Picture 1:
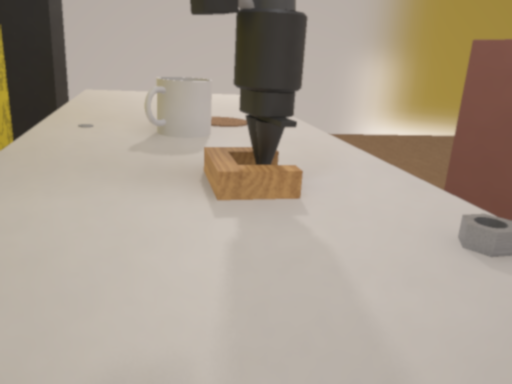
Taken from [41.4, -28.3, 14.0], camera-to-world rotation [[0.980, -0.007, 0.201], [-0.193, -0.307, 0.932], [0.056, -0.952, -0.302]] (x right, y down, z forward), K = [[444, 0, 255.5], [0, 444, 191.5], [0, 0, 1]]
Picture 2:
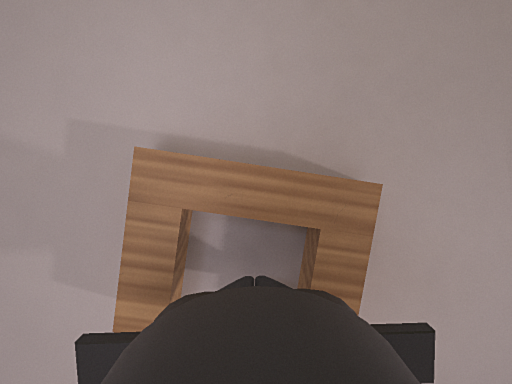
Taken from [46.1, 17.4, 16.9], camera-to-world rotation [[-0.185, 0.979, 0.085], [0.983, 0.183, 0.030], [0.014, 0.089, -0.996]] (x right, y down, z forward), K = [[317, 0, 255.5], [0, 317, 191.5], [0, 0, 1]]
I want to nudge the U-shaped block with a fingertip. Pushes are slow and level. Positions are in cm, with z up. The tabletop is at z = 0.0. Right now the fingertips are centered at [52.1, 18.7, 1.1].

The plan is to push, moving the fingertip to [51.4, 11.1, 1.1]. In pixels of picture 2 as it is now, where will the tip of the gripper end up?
[109, 244]

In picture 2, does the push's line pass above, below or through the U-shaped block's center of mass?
Below it

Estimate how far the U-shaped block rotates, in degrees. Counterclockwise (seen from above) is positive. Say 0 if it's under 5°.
-21

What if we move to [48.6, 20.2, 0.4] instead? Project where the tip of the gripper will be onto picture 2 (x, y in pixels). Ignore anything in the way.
[295, 220]
